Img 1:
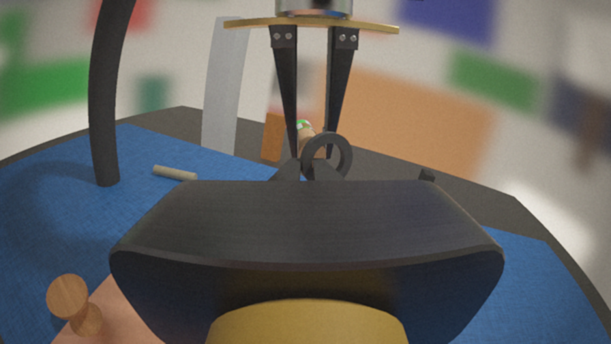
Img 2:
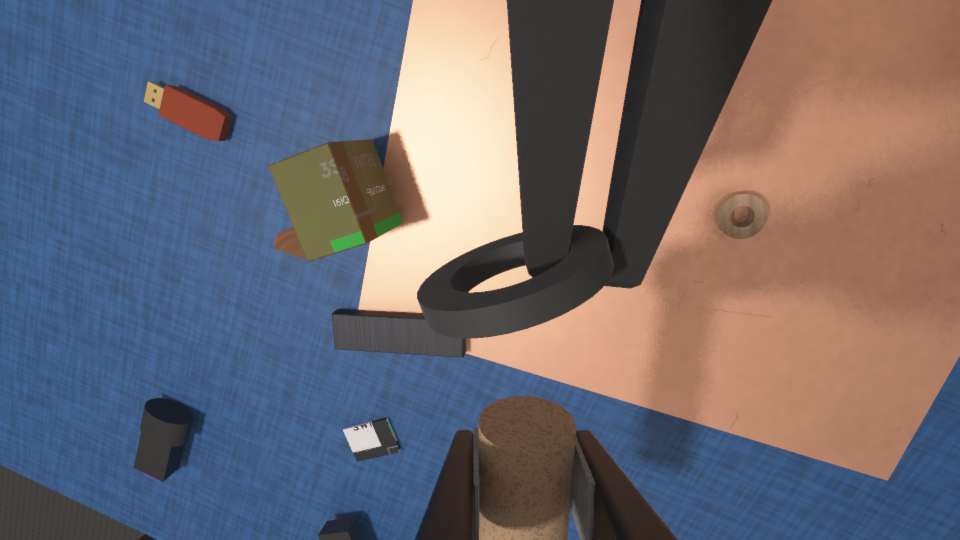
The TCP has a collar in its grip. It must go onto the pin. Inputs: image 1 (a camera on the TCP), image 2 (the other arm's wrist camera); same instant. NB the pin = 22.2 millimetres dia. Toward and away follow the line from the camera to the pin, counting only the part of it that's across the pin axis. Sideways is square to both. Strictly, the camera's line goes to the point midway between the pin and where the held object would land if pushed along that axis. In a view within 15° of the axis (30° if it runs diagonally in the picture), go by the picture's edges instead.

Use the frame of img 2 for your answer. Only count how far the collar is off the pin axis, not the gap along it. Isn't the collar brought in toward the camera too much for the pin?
Yes

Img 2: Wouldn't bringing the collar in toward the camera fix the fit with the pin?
No

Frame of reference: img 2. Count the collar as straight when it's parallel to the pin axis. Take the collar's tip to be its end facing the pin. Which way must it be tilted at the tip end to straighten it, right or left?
left
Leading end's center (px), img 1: (325, 158)
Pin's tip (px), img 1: (312, 154)
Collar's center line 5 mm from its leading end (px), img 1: (328, 161)
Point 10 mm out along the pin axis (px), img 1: (314, 158)
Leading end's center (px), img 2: (517, 288)
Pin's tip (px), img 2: (526, 422)
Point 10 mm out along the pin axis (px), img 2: (528, 384)
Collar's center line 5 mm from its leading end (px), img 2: (509, 265)
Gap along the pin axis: 3.6 cm
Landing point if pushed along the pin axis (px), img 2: (512, 445)
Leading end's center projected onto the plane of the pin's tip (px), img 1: (317, 145)

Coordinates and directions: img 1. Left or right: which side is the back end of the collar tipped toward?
Right

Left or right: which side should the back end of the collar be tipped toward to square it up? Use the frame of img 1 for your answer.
Left
